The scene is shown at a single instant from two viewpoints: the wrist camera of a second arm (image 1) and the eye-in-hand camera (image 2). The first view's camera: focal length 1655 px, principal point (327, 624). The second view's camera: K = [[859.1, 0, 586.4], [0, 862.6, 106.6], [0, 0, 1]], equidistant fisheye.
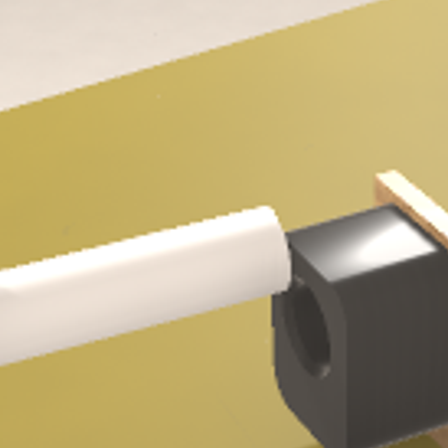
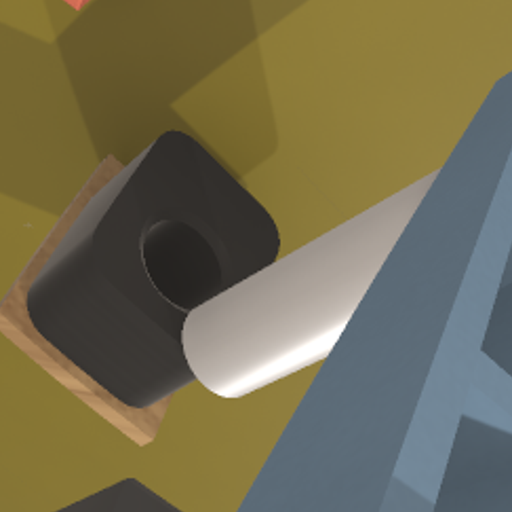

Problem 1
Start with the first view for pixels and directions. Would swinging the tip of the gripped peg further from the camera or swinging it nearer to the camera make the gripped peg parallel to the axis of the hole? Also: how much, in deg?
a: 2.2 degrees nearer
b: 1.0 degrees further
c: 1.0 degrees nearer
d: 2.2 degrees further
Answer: d
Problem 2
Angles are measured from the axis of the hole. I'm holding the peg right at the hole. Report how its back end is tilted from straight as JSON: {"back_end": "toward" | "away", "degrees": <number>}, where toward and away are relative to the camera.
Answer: {"back_end": "away", "degrees": 2.2}
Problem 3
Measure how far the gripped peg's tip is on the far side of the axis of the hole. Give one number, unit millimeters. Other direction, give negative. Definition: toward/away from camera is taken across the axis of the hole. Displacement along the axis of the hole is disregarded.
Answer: +4.1
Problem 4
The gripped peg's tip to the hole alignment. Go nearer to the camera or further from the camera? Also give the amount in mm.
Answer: 4.1 mm nearer
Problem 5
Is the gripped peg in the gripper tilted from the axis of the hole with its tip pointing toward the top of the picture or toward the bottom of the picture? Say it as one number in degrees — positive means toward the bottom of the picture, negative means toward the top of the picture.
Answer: +1.3
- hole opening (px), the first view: (305, 327)
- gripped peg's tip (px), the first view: (273, 249)
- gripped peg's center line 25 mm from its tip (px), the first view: (160, 278)
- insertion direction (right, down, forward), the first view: [0.88, -0.33, 0.34]
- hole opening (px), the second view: (188, 260)
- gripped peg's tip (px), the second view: (221, 350)
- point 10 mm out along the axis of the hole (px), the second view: (220, 238)
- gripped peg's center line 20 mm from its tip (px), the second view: (295, 312)
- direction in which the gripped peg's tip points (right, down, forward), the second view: [-0.84, 0.47, 0.28]
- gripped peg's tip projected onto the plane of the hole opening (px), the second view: (219, 351)
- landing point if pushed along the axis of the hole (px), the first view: (275, 248)
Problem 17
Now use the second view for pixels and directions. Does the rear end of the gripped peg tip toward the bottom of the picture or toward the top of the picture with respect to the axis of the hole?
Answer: down
